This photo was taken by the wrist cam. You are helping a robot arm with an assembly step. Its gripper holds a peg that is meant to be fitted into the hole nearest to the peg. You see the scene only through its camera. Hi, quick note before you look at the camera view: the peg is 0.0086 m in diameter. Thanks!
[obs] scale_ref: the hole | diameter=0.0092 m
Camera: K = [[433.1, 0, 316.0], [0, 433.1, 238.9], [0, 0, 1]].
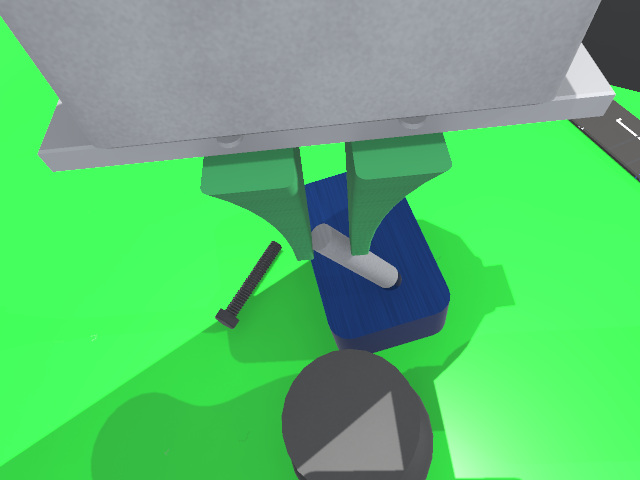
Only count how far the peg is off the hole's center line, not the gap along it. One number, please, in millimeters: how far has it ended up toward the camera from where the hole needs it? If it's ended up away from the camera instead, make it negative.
+1 mm

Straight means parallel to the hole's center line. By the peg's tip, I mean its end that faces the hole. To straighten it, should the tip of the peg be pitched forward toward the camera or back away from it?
The tip should be pitched forward toward the camera.

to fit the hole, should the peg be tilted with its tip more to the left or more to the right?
left
